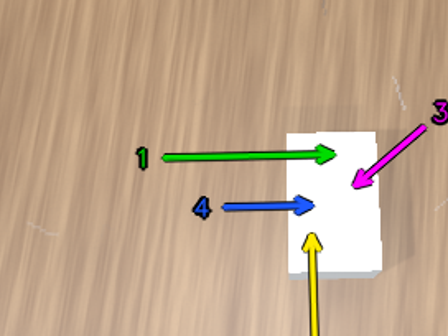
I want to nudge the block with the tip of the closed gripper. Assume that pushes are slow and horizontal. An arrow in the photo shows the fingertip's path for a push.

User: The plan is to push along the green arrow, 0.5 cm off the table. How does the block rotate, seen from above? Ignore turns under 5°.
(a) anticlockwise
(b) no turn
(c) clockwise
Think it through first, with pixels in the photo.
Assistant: The push goes from (165, 157) to (332, 154).
In the photo, it goes mostly right.
The center of mass is at (331, 207). Projected to the push's height, it's at (330, 211).
The push's line passes above the center of mass.
Pushing right, above the center of mass, turns it clockwise.
Answer: c
